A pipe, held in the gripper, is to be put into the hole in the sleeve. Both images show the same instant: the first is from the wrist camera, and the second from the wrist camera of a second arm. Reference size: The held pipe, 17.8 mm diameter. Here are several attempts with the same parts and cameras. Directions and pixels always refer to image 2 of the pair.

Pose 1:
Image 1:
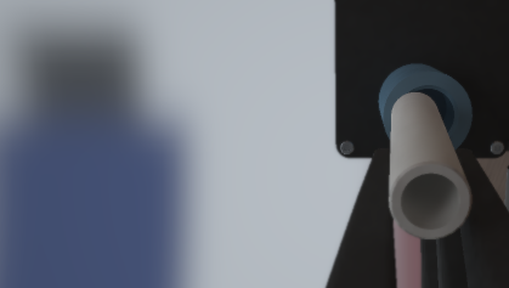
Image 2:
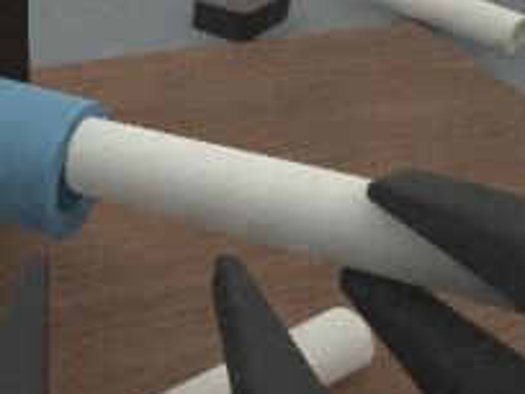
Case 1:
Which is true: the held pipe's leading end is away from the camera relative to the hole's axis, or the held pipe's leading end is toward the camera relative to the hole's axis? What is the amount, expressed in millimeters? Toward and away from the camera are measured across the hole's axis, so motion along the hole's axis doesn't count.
Toward, 2.5 mm
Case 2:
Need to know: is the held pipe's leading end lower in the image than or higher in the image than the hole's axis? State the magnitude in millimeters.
Higher, 4.3 mm
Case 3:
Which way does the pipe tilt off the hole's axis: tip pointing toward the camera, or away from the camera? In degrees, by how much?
Away, 3.7°
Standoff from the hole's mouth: 0.8 mm

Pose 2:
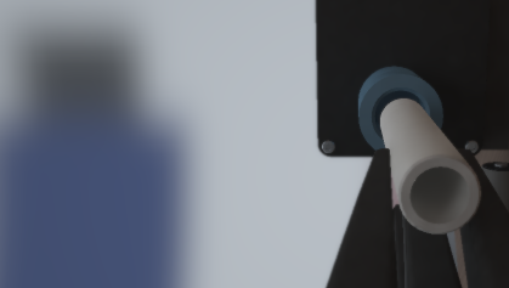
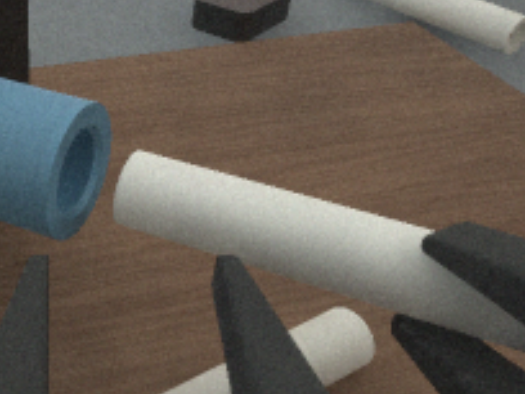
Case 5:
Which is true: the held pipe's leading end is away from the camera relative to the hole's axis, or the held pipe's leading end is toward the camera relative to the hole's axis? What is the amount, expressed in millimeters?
0.0 mm
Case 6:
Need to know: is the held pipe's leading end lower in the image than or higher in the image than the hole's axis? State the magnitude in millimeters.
0.0 mm
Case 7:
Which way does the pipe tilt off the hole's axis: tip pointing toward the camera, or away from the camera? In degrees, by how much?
0.0°
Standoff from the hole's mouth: 12.9 mm

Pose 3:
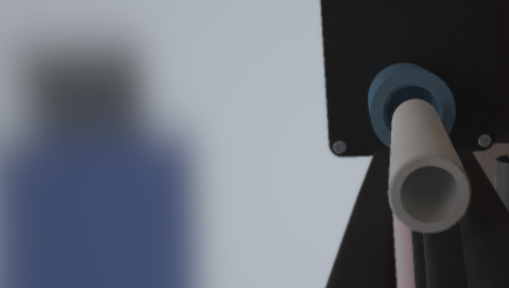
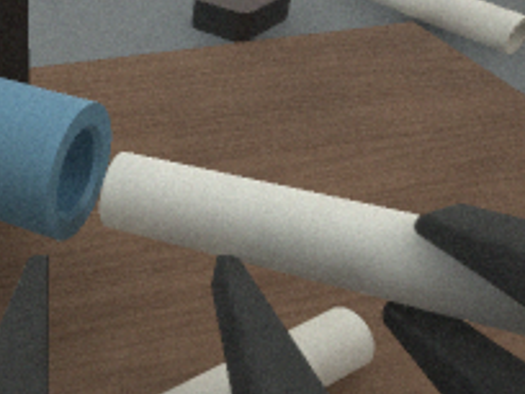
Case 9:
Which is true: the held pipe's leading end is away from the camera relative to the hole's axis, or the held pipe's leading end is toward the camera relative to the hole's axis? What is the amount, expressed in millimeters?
Toward, 2.0 mm
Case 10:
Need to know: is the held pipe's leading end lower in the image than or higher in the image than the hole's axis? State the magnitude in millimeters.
Lower, 1.3 mm
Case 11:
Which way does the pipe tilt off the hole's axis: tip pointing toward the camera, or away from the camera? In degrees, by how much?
Away, 2.2°
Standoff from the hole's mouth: 10.7 mm
